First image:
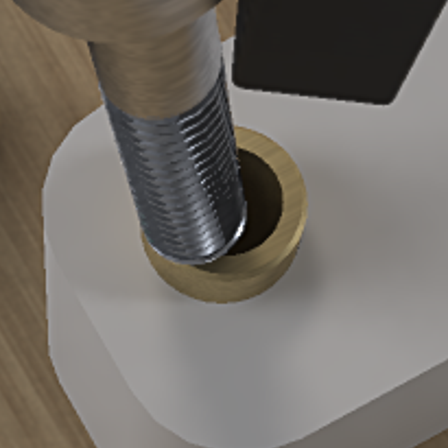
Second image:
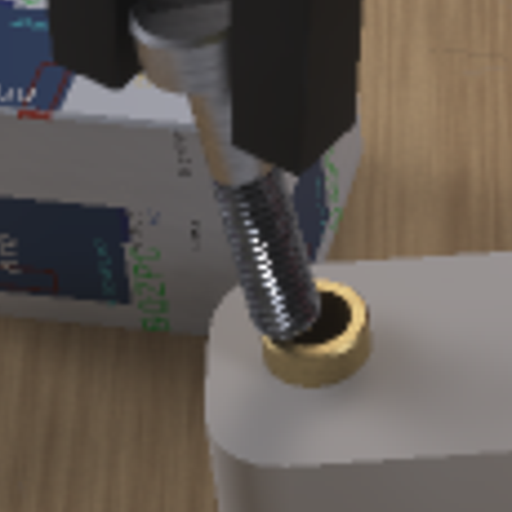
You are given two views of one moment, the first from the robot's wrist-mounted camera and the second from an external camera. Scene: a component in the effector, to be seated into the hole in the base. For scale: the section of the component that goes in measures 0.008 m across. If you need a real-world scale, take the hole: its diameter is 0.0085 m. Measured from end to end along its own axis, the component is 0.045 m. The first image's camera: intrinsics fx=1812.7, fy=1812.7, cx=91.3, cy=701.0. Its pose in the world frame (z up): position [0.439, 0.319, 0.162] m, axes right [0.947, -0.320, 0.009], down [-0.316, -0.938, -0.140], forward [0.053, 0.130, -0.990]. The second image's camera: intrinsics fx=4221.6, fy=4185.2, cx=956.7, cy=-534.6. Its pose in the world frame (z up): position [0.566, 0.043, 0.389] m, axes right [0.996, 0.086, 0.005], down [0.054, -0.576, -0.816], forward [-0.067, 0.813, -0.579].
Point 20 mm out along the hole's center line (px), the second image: [298, 191]
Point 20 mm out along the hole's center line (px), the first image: [252, 69]
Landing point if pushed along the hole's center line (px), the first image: [192, 220]
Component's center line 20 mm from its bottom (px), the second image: [249, 180]
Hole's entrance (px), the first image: [225, 200]

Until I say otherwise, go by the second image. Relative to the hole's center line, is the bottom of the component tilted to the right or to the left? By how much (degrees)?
7° right
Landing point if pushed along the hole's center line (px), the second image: [288, 320]

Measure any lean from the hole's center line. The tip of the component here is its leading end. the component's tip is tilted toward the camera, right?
yes

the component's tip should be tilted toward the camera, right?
no

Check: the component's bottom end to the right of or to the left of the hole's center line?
Left

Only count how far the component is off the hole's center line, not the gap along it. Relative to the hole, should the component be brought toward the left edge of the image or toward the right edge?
It should be brought toward the right edge.
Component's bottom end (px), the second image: [287, 316]
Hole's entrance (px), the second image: [314, 317]
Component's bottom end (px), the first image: [193, 216]
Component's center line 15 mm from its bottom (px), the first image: [171, 120]

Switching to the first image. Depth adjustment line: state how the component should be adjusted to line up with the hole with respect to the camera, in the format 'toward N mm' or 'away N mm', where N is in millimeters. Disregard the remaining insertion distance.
away 2.0 mm

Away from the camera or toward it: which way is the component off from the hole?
toward
